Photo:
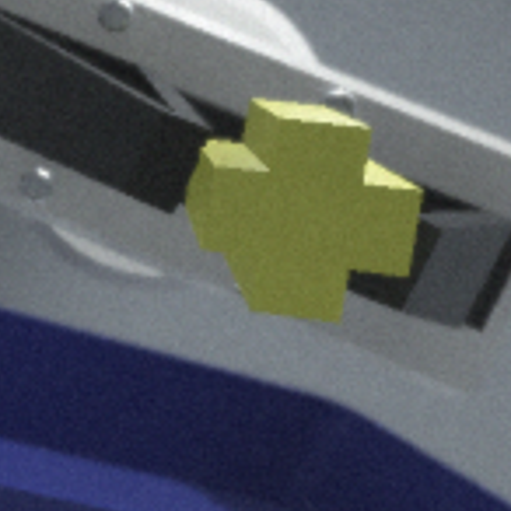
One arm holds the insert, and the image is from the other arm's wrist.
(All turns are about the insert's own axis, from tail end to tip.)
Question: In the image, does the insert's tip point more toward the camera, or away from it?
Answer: toward
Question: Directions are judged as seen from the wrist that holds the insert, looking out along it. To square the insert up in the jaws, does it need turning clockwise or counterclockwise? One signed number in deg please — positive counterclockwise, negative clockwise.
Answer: 17
